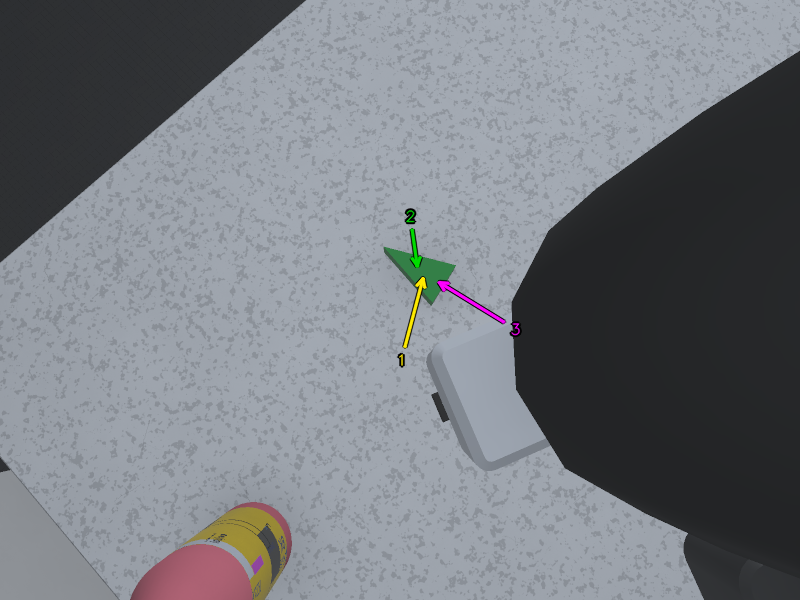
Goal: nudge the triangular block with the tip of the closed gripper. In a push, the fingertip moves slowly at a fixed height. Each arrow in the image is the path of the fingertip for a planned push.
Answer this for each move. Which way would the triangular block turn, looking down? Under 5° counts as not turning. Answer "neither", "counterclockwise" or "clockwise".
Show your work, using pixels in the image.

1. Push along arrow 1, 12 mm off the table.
Center of mass: [423, 273]
Path: [405, 346] to [422, 278]
Looking along the push, its line passes 1 mm right of the center of mass.
The fingertip meets that side 35° from head-on, so it slides along it, and the force ends up right of the center of mass.
That turns it counterclockwise.
Answer: counterclockwise
